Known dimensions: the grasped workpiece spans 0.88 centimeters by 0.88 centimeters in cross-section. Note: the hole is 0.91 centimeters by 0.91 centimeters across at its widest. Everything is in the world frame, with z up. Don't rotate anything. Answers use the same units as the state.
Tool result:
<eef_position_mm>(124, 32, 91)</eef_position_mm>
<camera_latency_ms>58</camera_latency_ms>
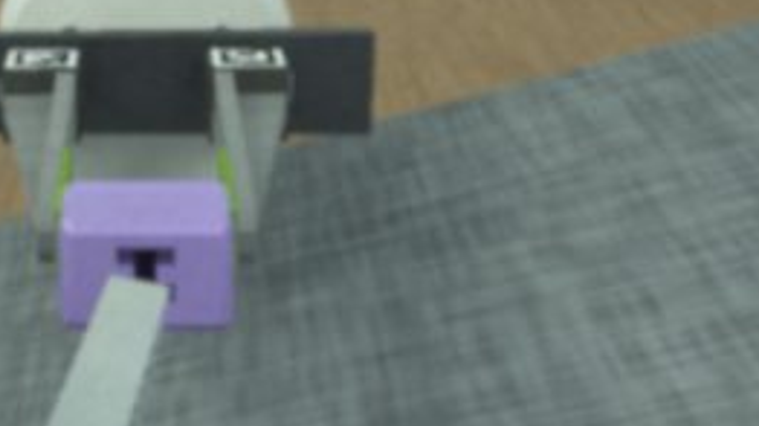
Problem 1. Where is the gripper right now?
(124, 32, 91)
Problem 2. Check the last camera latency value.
58 ms
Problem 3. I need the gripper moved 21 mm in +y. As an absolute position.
(124, 53, 91)
